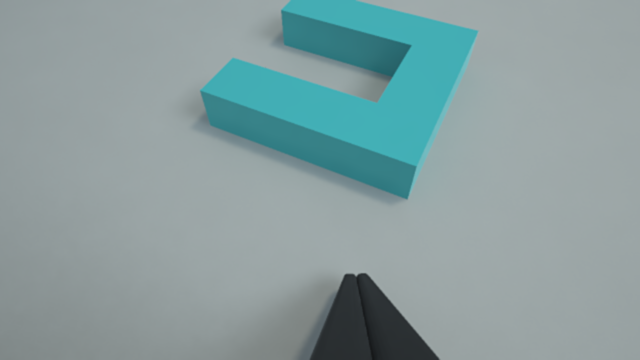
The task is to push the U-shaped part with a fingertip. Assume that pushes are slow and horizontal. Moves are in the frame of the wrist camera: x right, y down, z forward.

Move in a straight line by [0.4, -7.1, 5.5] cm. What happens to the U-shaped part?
It slides along with almost no turn.
